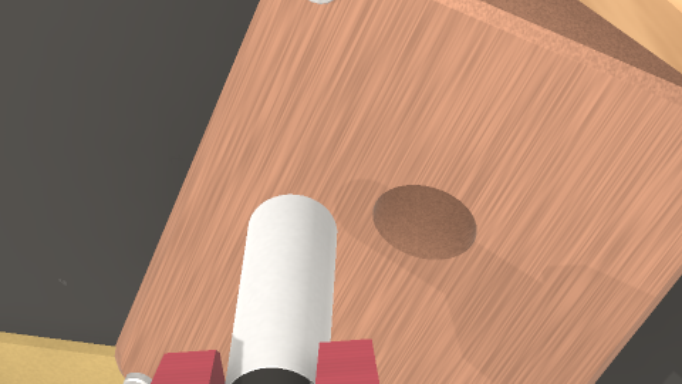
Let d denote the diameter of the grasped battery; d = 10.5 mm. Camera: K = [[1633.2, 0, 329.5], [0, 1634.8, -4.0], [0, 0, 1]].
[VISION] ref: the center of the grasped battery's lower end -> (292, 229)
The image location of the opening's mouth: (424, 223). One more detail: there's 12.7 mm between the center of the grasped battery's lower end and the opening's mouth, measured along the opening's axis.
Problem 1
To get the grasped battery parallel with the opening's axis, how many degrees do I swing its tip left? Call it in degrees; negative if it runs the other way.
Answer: -9

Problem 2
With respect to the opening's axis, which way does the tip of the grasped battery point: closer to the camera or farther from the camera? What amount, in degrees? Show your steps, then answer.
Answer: If it were straight, the grasped battery would be seen about 50° from end-on
It's seen about 35° from end-on
Its tail end leans 50 - 35 = 15° closer to the camera, so its tip points farther from the camera
So: farther, 15°

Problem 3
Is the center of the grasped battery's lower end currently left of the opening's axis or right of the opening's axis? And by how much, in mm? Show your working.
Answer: Tip at (292, 229), opening at (424, 223)
Gap along the axis ≈ 12.7 mm
Pushed straight in, it lands at (319, 155)
Its miss has a component of 120.5 px left
Scale that way ≈ 8.05 px/mm
Offset = 120.5 / 8.05 = 15.0 mm
So: left, 15.0 mm

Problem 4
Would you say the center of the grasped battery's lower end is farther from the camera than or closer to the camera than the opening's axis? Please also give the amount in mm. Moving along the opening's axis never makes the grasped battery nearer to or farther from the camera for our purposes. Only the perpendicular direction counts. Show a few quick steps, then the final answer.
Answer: Tip at (292, 229), opening at (424, 223)
Gap along the axis ≈ 12.7 mm
Pushed straight in, it lands at (319, 155)
Its miss has a component of 32.4 px closer to the camera
Scale that way ≈ 5.47 px/mm
Offset = 32.4 / 5.47 = 5.9 mm
So: closer, 5.9 mm
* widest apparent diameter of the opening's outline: 106 px
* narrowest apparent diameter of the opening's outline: 71 px
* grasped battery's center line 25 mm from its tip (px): (278, 368)
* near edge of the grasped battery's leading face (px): (301, 194)
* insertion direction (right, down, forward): [0.24, -0.62, 0.75]
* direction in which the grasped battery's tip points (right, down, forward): [0.04, -0.45, 0.89]
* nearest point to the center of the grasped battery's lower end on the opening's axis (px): (403, 299)
